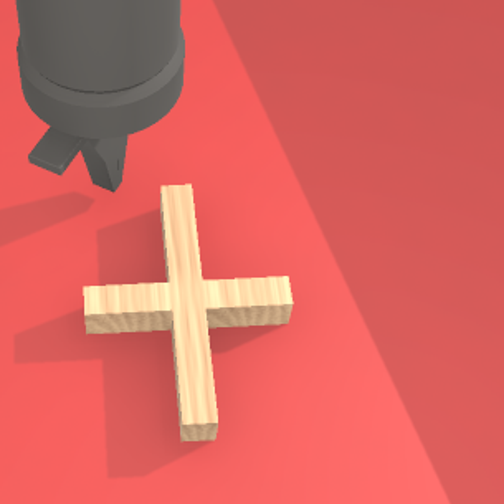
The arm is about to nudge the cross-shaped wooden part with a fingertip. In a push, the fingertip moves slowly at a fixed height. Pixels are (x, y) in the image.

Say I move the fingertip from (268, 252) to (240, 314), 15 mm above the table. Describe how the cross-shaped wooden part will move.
It slides, and turns clockwise by about 20° (seen from above).
